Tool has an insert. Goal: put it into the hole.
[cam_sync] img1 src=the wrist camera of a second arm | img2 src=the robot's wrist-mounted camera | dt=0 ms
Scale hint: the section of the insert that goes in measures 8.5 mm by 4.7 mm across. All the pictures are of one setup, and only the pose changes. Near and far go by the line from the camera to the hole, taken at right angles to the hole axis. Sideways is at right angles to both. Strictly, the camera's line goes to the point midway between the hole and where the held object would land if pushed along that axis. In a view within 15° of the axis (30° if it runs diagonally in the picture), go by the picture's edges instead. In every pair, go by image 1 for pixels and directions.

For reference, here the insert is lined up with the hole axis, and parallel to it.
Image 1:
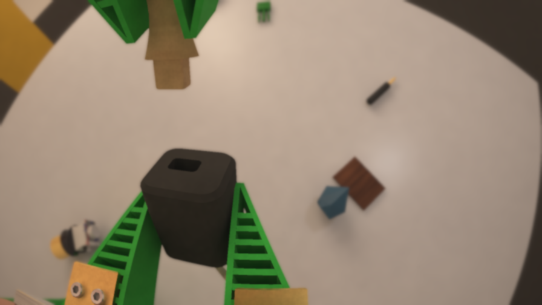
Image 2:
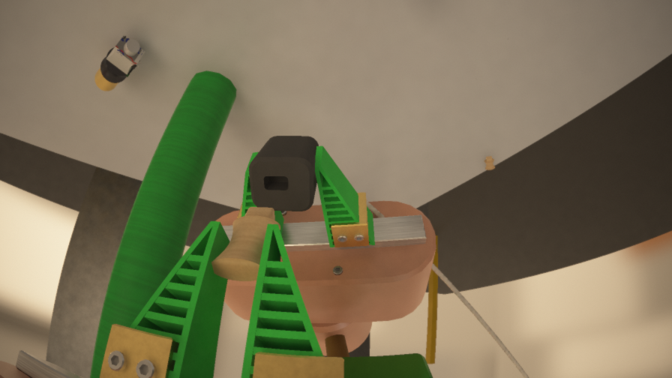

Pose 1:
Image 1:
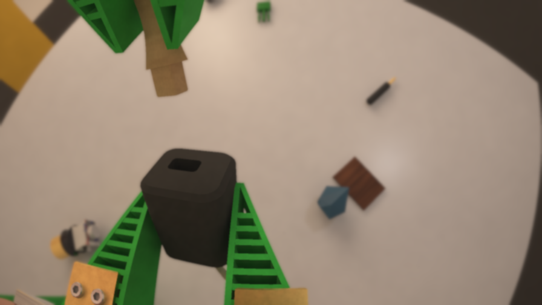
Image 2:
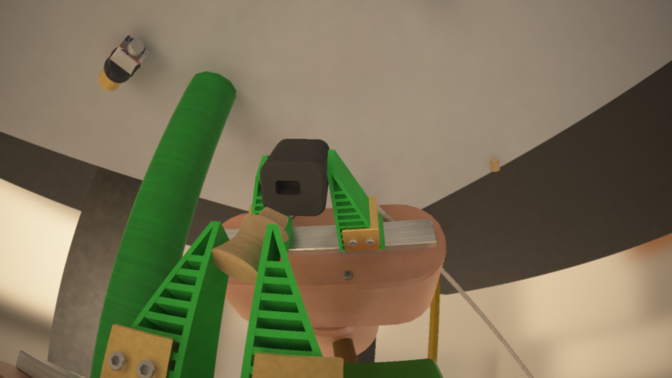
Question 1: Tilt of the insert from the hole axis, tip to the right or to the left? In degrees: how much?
7° right
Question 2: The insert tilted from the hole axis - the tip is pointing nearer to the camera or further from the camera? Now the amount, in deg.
8° nearer
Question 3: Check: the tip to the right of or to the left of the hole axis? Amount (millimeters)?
0.5 mm left
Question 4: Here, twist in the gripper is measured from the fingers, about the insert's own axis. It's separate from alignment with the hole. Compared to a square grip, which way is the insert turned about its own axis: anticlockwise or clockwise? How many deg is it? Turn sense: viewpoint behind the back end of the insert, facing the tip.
20° clockwise
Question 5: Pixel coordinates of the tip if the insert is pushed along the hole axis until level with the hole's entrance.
(182, 164)

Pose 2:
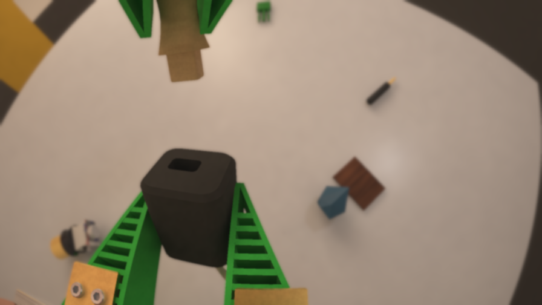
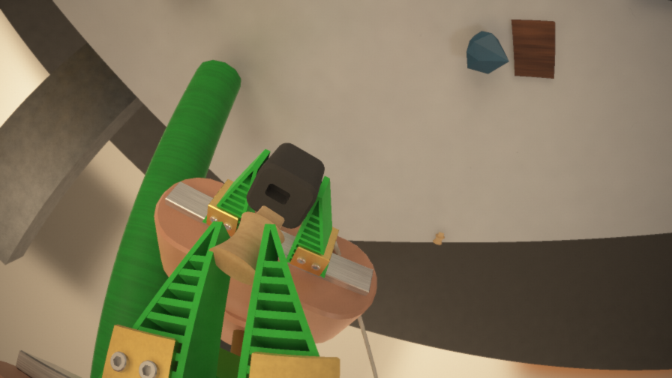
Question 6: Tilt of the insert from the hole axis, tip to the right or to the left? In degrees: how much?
5° right
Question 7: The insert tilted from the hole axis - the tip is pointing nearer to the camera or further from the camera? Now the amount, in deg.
2° nearer
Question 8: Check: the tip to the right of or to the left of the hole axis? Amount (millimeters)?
3.9 mm right
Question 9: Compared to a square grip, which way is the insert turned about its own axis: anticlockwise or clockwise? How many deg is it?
31° clockwise
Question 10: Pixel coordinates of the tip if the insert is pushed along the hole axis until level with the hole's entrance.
(196, 156)

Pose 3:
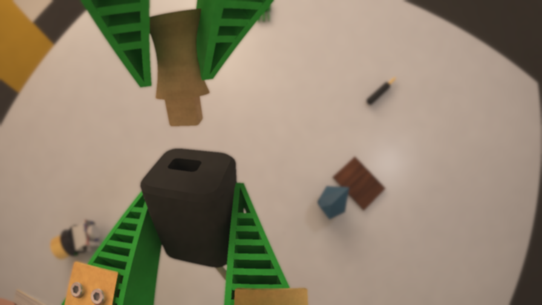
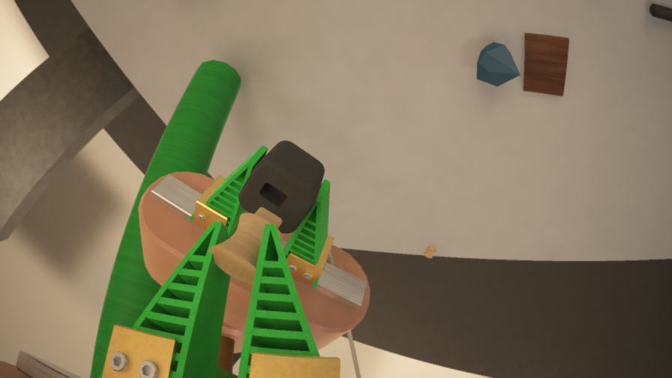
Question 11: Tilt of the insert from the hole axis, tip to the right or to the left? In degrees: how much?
3° right
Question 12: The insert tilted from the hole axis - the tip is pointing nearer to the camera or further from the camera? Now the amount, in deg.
3° nearer
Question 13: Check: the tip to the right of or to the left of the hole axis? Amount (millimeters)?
2.3 mm right
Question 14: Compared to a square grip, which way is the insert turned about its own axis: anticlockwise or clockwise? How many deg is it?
31° clockwise
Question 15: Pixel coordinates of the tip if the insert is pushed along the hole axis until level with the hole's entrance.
(192, 166)
